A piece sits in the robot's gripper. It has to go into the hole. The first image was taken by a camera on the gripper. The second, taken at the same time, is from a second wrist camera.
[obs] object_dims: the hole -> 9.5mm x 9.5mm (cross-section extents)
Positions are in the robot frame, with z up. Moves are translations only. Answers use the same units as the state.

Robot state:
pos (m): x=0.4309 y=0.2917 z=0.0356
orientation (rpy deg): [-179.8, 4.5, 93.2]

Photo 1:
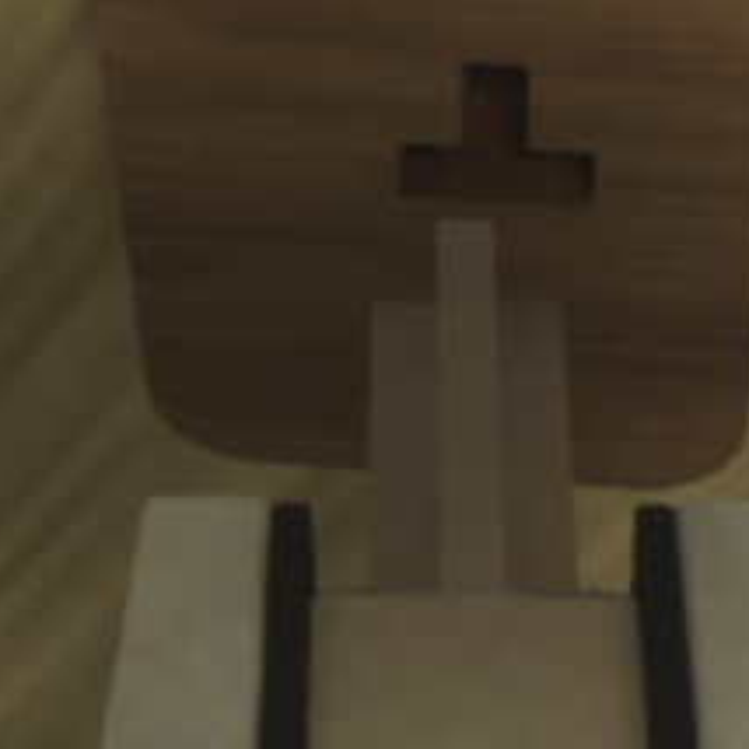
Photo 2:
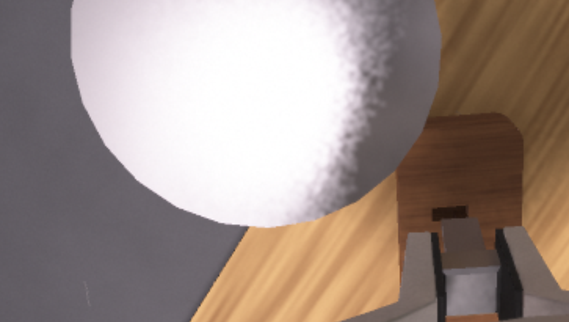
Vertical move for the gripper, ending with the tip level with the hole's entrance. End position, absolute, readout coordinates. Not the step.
x=0.4309 y=0.2917 z=0.0272
